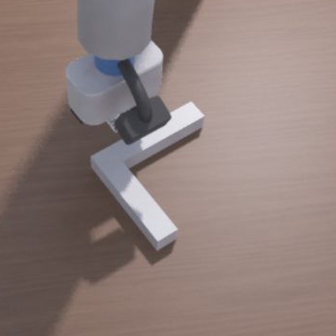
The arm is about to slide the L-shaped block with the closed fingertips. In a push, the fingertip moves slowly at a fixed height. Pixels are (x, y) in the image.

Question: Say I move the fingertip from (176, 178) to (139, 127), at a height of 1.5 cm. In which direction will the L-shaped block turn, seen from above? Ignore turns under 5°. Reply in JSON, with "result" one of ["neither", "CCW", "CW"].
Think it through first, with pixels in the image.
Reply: In the image, it goes mostly up.
The center of mass is at (144, 167).
The push's line passes right of the center of mass.
Pushing up, right of the center of mass, turns it counterclockwise.
Answer: {"result": "CCW"}
